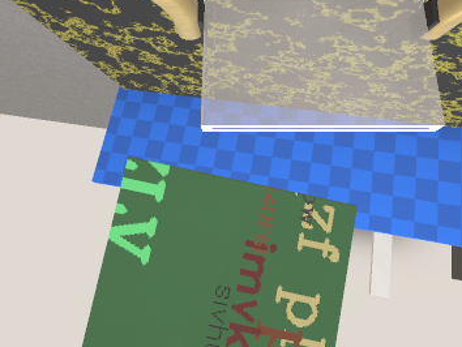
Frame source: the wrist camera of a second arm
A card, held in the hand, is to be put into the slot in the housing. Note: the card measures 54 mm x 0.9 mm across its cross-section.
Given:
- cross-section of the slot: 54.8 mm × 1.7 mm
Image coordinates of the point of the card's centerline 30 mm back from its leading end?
(214, 319)
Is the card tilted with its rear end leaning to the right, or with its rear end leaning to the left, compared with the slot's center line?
Left
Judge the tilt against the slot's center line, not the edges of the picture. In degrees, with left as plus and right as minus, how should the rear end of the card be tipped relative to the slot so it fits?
-13°
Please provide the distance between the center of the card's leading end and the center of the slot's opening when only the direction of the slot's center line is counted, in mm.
13 mm
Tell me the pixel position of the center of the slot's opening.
(320, 128)
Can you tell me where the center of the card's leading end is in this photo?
(242, 180)
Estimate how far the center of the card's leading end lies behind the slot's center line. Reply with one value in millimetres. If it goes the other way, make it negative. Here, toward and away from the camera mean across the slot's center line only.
-7
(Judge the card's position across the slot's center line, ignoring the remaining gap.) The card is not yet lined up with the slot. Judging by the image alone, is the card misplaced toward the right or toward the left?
Toward the left
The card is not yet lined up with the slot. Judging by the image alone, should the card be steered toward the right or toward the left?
Toward the right
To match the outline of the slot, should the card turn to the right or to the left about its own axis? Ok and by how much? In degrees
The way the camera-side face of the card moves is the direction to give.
Left, 2°
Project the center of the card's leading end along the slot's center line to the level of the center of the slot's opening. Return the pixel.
(241, 123)
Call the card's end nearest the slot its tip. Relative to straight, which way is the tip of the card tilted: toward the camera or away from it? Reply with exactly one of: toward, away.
toward
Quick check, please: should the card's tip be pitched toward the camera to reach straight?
No
